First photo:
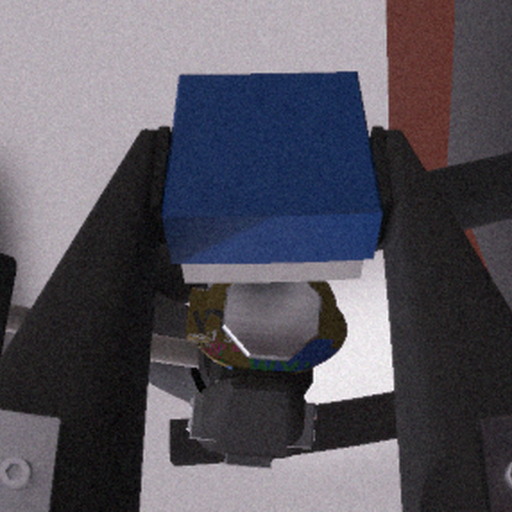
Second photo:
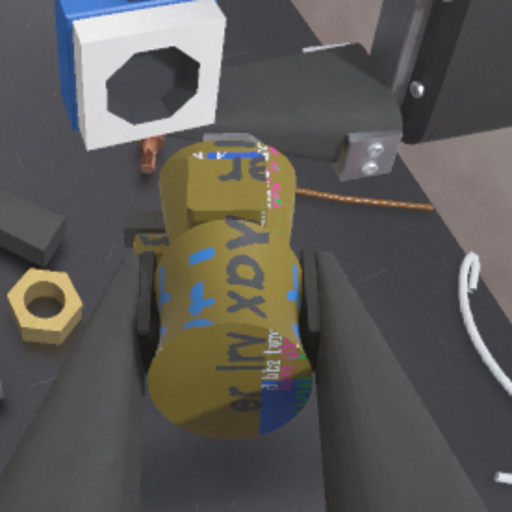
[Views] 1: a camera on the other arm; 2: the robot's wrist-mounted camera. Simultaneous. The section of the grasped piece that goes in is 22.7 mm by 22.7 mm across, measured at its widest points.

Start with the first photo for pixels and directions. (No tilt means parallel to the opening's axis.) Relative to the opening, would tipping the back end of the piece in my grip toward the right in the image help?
Yes
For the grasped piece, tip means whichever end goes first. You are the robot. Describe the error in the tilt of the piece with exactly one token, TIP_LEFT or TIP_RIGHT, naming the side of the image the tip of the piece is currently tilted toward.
TIP_RIGHT
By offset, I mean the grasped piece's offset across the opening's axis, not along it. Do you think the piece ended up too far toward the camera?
Yes
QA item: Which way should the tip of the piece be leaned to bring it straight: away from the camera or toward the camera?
The tip should be leaned 22° away from the camera.
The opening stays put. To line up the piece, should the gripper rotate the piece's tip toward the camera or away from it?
Rotate the tip 22° away from the camera.
